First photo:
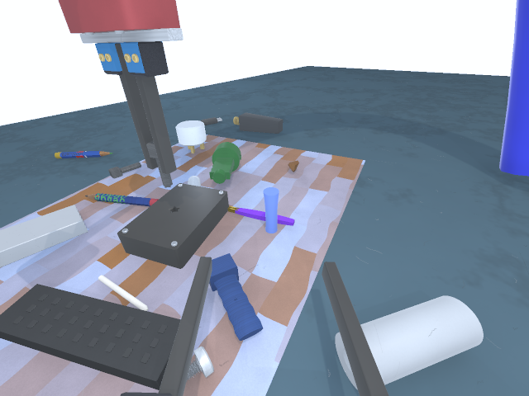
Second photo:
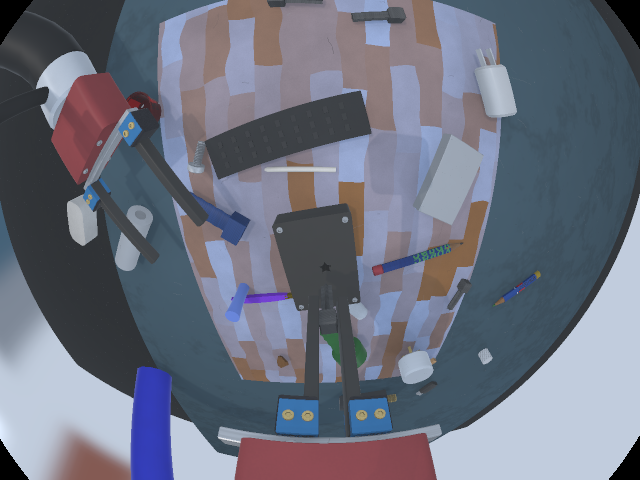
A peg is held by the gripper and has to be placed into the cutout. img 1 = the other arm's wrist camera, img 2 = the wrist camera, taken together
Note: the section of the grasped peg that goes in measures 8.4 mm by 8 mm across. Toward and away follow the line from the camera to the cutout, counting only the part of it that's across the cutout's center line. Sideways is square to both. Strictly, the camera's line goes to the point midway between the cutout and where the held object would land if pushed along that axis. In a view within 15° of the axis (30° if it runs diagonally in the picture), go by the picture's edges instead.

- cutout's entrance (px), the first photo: (174, 209)
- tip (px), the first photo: (168, 185)
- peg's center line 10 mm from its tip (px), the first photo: (165, 176)
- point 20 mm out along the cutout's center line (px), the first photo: (169, 192)
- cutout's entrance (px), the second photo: (325, 267)
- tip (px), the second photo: (326, 287)
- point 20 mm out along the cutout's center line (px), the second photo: (326, 281)
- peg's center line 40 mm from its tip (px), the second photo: (328, 326)
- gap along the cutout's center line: 26.9 mm
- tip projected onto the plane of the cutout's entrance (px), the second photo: (325, 267)
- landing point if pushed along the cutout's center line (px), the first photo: (174, 209)

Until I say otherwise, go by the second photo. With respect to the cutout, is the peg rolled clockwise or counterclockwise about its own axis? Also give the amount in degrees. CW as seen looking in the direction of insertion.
Can't tell exactly from this view: probably between 26.0° clockwise and 4.0° counterclockwise. A closer look or another angle would help.

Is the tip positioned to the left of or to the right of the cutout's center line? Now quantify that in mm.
0.0 mm
